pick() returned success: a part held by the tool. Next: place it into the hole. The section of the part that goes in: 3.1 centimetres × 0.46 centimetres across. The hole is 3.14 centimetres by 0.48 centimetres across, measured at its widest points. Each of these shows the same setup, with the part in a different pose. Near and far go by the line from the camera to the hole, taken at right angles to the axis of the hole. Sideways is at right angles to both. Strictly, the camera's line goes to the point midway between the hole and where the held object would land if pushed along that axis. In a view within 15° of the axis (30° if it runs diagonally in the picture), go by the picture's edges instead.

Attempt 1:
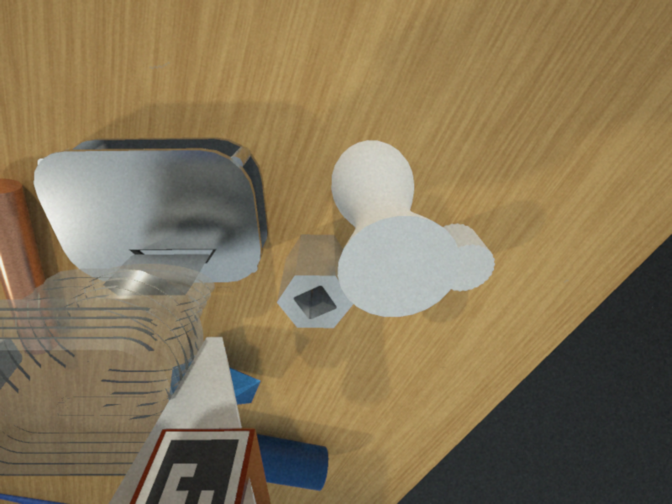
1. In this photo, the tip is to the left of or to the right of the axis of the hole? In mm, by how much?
0.0 mm
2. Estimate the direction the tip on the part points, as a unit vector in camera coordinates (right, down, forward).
[0.00, -0.51, 0.86]
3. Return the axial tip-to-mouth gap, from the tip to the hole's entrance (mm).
1.9 mm

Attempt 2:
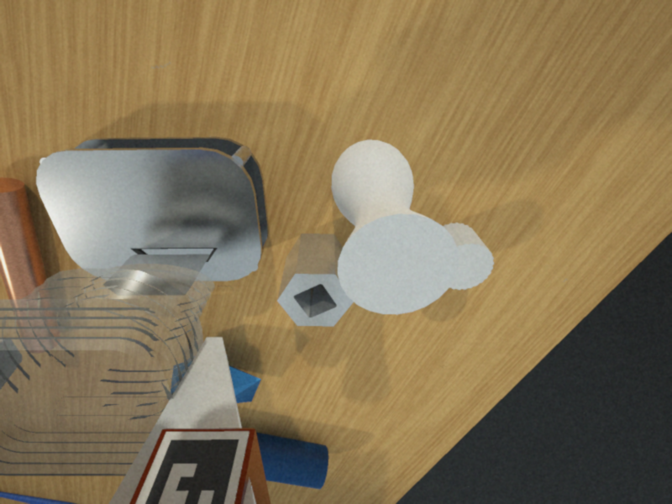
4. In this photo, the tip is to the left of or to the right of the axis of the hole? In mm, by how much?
0.0 mm
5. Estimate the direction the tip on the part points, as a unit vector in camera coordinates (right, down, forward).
[0.01, -0.51, 0.86]
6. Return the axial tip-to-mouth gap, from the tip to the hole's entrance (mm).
2.9 mm

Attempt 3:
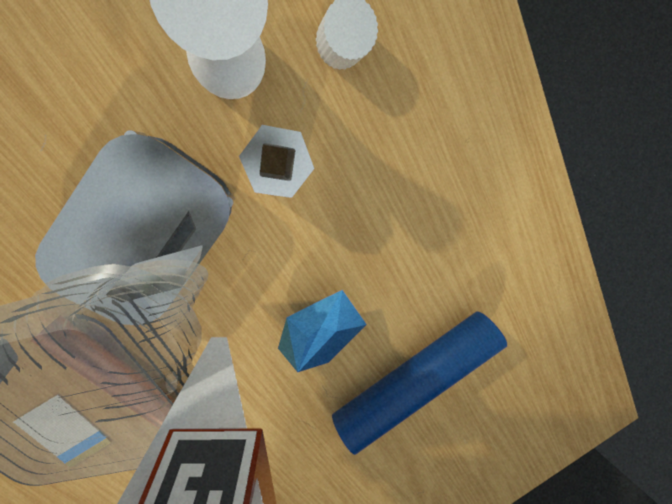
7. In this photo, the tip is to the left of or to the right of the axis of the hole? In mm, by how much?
right, 2.3 mm
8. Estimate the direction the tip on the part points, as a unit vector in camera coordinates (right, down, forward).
[0.00, -0.51, 0.86]
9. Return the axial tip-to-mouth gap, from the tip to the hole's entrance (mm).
15.0 mm
